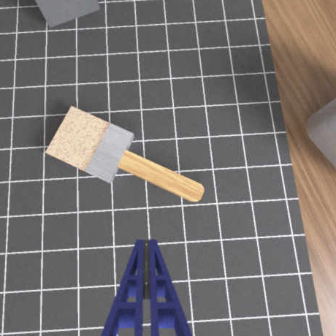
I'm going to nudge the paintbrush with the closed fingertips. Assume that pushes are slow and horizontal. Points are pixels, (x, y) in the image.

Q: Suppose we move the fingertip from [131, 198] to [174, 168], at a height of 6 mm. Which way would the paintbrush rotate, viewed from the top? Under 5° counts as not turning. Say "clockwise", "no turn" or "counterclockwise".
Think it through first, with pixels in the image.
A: In the image, it goes mostly right.
The center of mass is at [114, 155].
The push's line passes below the center of mass.
Pushing right, below the center of mass, turns it counterclockwise.
Answer: counterclockwise
